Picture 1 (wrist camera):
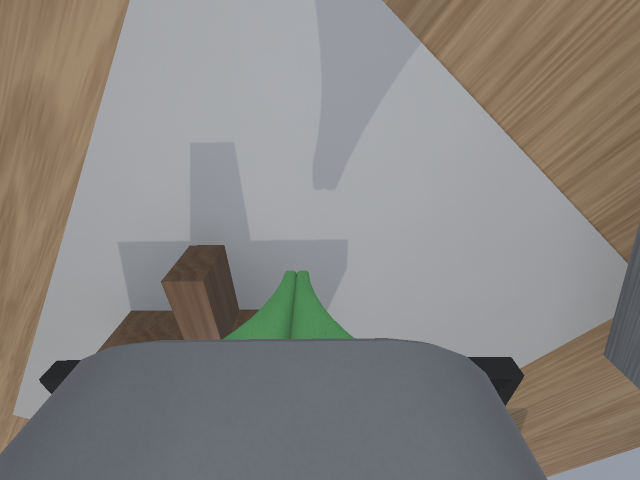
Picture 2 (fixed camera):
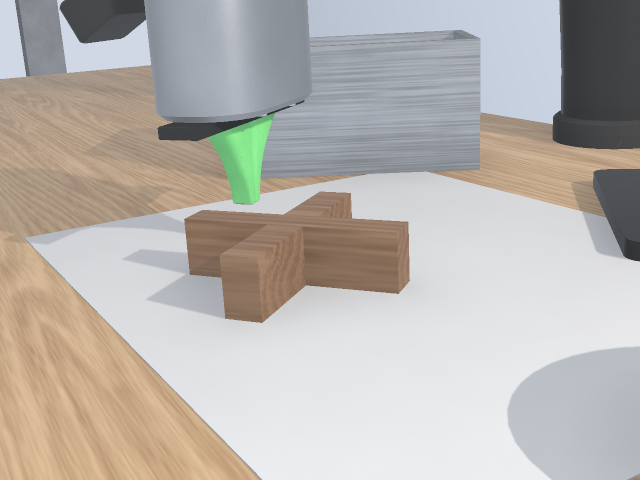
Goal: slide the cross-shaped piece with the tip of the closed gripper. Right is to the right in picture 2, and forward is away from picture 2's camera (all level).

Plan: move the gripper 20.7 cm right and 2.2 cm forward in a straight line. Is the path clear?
Yes.
